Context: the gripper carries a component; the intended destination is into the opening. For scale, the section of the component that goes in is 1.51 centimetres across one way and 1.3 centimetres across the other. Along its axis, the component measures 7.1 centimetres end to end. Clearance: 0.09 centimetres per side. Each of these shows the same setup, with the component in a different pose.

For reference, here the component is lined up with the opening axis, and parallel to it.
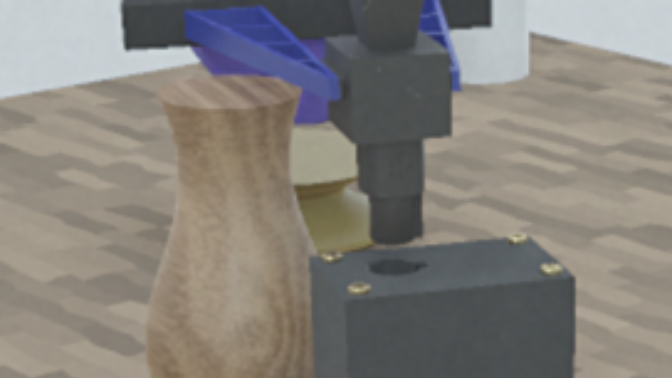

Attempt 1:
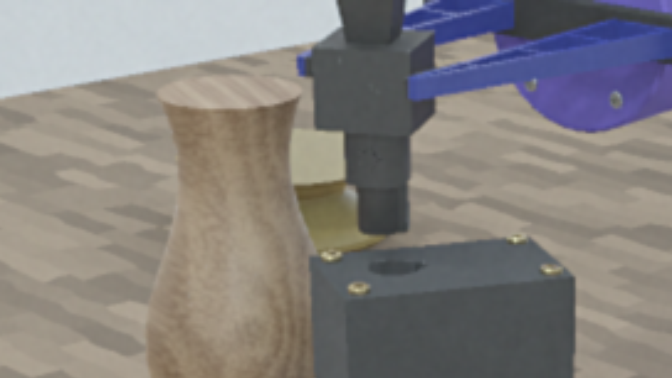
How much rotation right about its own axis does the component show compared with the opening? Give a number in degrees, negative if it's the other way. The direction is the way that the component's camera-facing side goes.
-30
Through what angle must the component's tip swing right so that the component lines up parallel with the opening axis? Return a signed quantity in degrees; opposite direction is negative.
0
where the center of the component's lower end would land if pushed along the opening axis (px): x=380, y=252
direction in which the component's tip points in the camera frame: [-0.01, 0.89, 0.45]
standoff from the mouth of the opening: 6.8 mm

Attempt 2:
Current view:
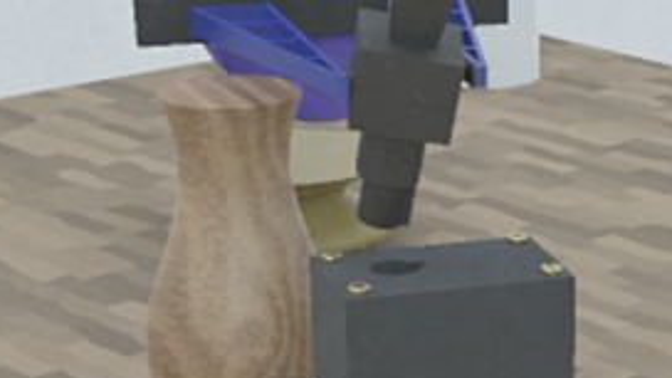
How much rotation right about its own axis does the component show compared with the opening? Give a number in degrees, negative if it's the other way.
-13
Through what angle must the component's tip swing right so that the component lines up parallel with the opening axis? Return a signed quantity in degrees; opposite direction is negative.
11
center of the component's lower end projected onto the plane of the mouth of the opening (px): x=380, y=268
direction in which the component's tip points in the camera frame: [-0.22, 0.79, 0.57]
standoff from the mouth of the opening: 14.5 mm

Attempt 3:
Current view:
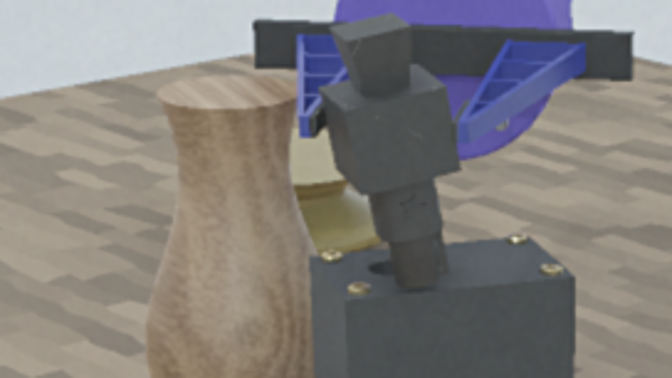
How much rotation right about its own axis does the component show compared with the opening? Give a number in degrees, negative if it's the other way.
0
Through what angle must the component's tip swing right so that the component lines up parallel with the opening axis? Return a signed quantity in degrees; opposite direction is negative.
-9
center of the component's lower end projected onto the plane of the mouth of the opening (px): x=419, y=290
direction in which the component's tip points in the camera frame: [0.14, 0.86, 0.49]
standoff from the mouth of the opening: 3.0 mm

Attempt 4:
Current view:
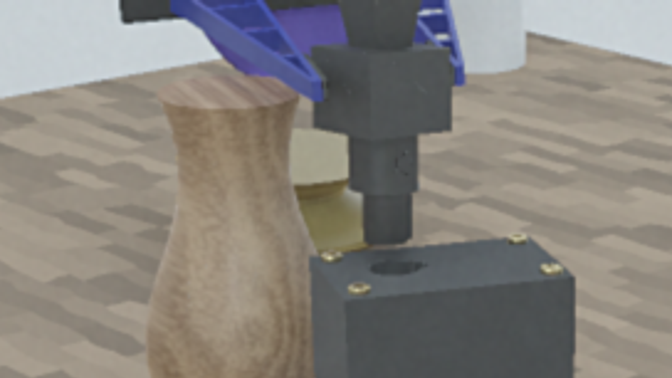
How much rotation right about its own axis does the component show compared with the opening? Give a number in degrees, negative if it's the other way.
21
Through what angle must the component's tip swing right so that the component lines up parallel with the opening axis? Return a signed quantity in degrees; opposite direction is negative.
0
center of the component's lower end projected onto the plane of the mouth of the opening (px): x=386, y=259
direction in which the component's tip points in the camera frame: [-0.01, 0.94, 0.35]
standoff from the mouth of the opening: 5.2 mm

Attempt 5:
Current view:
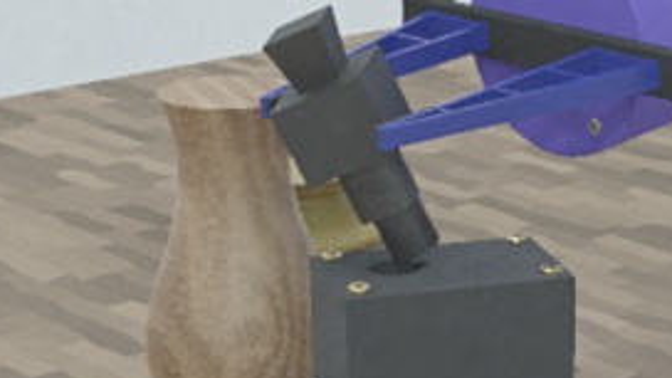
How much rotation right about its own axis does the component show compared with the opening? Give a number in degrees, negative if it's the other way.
-27
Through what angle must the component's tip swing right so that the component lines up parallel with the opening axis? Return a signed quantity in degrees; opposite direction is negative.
-25
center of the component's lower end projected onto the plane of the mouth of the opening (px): x=414, y=265
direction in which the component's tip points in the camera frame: [0.41, 0.80, 0.44]
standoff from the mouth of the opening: 4.1 mm

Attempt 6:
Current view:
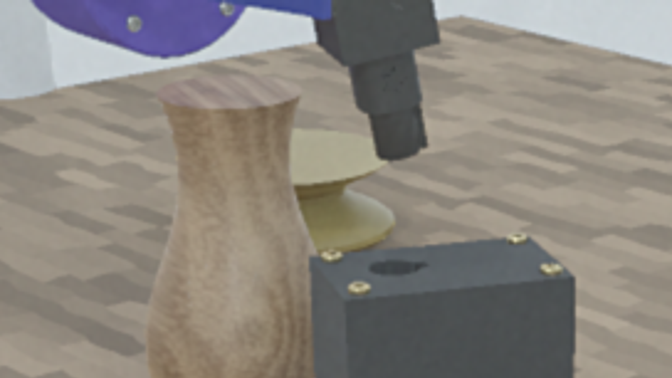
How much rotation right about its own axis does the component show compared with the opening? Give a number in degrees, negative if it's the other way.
1
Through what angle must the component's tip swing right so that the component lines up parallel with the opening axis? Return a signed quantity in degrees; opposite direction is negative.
-9
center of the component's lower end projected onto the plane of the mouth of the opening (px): x=401, y=256
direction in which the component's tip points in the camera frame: [0.13, 0.85, 0.51]
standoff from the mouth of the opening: 30.4 mm

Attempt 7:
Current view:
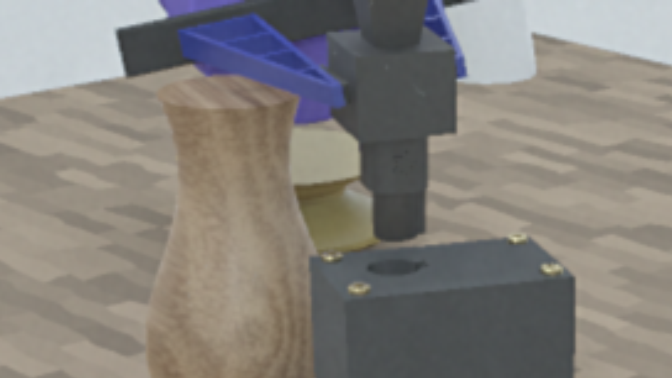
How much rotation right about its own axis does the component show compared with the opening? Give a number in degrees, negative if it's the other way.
2
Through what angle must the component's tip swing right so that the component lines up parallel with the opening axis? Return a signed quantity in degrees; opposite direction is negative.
0
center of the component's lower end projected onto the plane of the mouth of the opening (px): x=396, y=269
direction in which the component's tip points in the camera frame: [-0.02, 0.88, 0.47]
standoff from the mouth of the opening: 10.2 mm
